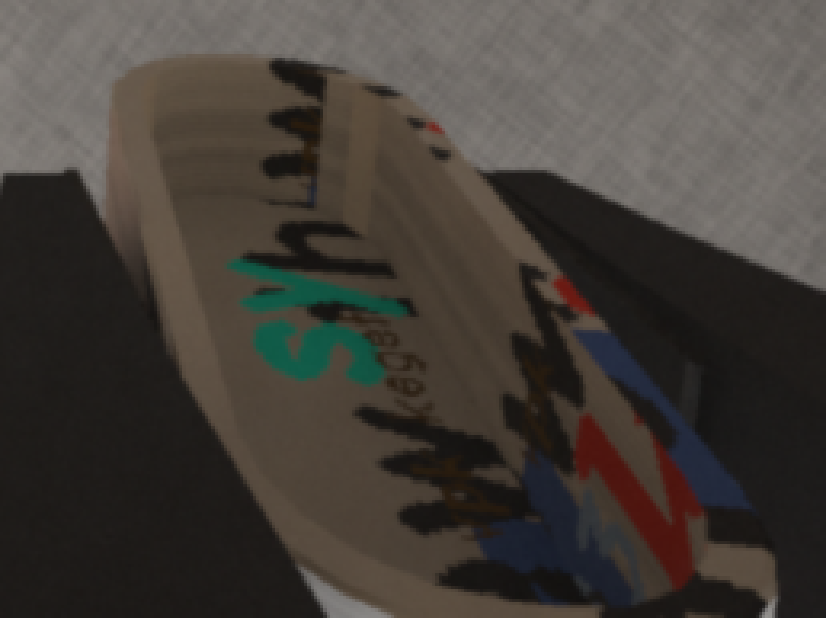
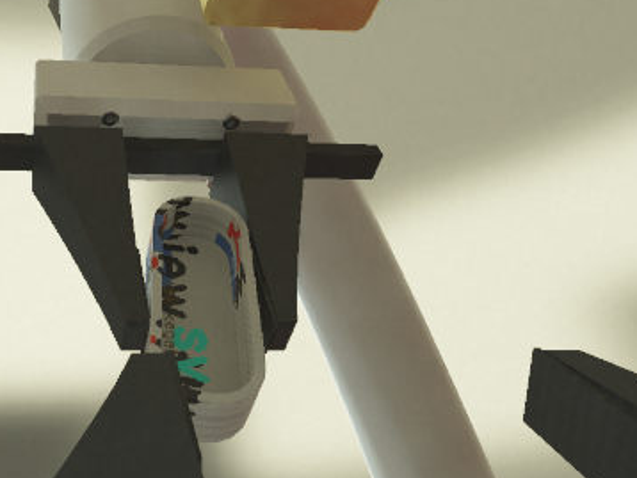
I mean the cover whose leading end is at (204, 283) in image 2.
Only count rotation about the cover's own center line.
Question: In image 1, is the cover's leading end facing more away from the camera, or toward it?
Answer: toward

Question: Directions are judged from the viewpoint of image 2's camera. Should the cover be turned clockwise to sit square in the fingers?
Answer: no
